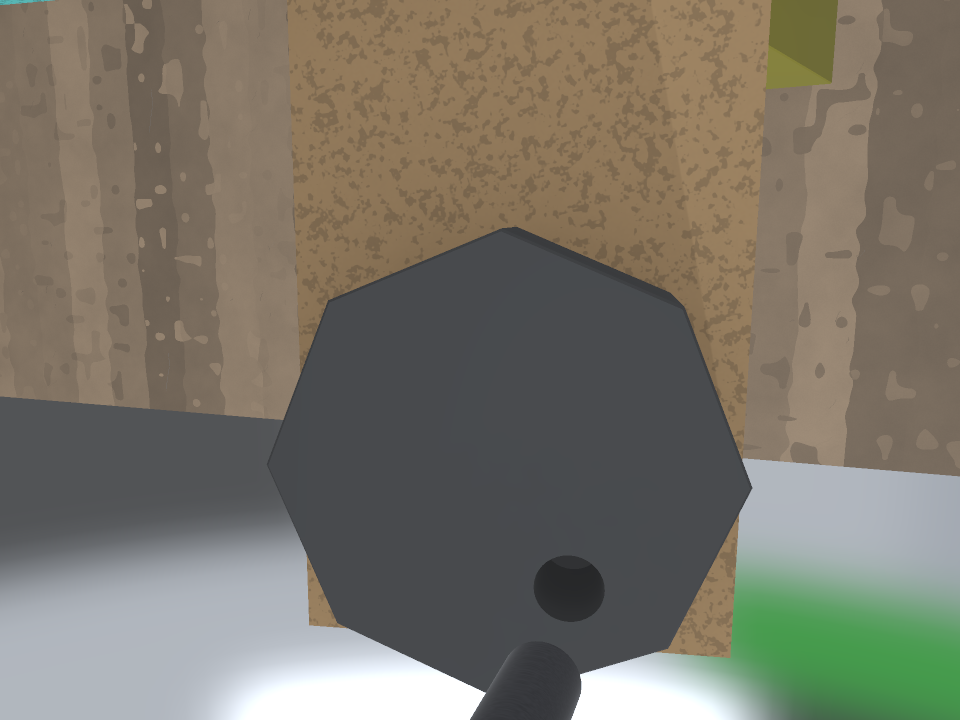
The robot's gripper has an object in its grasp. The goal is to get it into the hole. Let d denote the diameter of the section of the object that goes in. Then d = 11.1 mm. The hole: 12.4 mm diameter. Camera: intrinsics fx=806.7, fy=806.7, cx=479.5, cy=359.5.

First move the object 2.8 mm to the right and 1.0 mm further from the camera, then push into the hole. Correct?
No. Swing the object's back end 10 degrees to the right and 3 degrees further from the camera, pivoting on its tip. Then make that move, and slide it straight in.

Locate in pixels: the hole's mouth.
[568, 588]

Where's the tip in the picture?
[541, 680]

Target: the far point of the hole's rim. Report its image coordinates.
[565, 621]

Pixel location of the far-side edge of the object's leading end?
[537, 717]

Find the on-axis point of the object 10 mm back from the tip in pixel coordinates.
[523, 718]

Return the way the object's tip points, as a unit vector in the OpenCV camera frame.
[0.30, -0.10, 0.95]

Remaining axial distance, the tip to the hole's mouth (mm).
31.0 mm

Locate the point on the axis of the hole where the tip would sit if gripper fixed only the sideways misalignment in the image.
[561, 690]

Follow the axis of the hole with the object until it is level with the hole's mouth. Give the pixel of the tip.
[553, 581]

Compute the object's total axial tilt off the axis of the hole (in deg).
10 degrees
